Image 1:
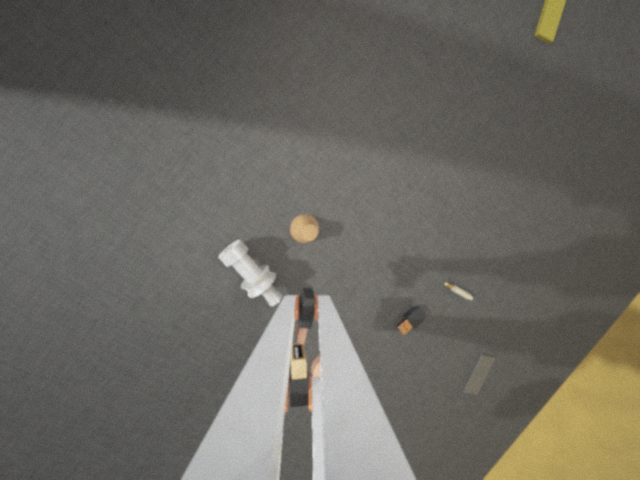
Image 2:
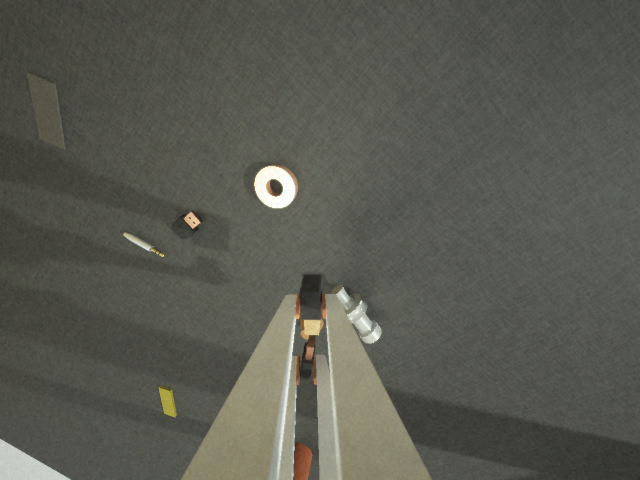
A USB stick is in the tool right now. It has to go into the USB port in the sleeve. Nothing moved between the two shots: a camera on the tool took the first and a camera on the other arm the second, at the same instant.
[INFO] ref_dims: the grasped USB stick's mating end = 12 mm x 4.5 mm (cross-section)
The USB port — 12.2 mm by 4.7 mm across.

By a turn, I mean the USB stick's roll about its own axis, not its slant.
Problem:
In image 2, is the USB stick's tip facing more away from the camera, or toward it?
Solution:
toward
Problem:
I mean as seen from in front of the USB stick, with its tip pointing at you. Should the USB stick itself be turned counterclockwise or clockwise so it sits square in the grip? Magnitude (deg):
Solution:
counterclockwise, 7°
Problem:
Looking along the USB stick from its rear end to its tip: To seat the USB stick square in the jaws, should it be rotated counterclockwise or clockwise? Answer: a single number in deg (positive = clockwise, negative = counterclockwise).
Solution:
7
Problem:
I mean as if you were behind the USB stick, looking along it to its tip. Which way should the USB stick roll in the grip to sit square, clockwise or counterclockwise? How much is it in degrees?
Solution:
clockwise, 7°
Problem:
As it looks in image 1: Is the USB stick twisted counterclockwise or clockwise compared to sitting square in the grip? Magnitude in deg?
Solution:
counterclockwise, 7°
